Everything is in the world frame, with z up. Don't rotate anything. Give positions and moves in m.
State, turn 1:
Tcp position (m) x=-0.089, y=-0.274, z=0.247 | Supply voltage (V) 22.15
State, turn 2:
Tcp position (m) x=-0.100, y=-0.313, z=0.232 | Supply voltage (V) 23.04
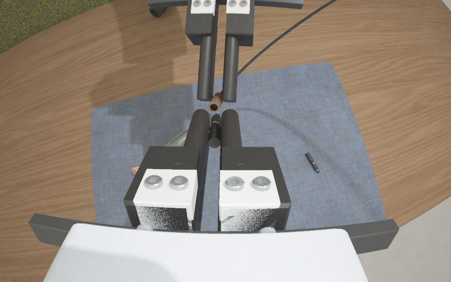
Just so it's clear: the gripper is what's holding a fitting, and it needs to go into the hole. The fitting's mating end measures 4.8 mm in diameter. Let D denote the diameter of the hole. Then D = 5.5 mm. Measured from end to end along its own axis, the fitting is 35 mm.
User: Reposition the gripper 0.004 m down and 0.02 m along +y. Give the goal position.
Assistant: x=-0.100, y=-0.293, z=0.228
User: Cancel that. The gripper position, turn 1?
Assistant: x=-0.089, y=-0.274, z=0.247
